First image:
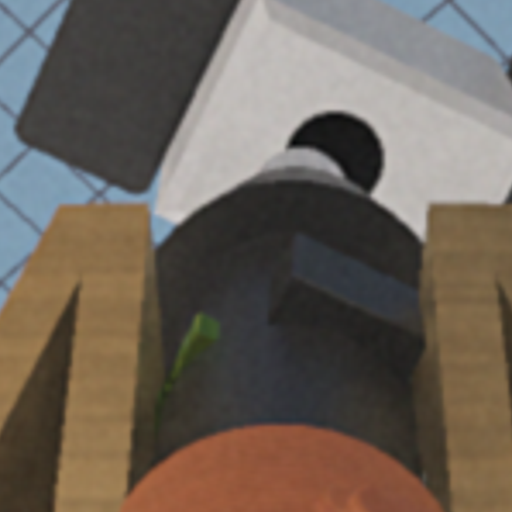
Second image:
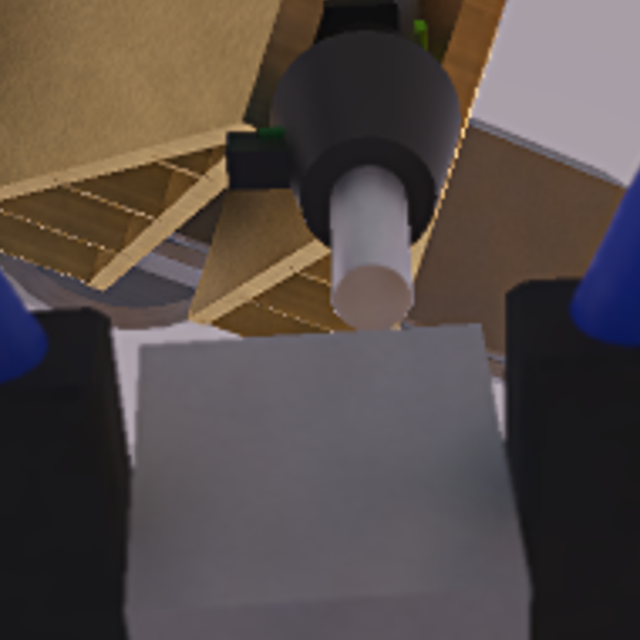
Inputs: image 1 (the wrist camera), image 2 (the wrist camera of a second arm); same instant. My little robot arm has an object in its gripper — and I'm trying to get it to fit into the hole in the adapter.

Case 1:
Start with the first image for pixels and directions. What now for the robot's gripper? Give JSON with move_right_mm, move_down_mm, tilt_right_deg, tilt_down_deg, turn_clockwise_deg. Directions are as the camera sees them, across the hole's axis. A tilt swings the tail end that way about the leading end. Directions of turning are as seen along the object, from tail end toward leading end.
{"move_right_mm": 2.3, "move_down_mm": 1.3, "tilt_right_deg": 2, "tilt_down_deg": 1, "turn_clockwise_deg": 0}
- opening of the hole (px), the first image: (334, 160)
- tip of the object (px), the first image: (299, 194)
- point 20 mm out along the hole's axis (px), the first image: (353, 268)
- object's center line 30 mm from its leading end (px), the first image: (289, 412)
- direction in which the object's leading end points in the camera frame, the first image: [0.02, -0.35, 0.94]
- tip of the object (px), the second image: (372, 298)
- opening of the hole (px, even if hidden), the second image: (337, 422)
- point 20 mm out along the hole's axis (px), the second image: (321, 232)
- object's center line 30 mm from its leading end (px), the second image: (363, 71)
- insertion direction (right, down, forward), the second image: [0.07, 0.68, -0.73]
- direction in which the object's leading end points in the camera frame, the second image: [0.03, 0.67, -0.74]
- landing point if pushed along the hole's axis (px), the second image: (385, 417)
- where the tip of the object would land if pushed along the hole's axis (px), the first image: (293, 138)
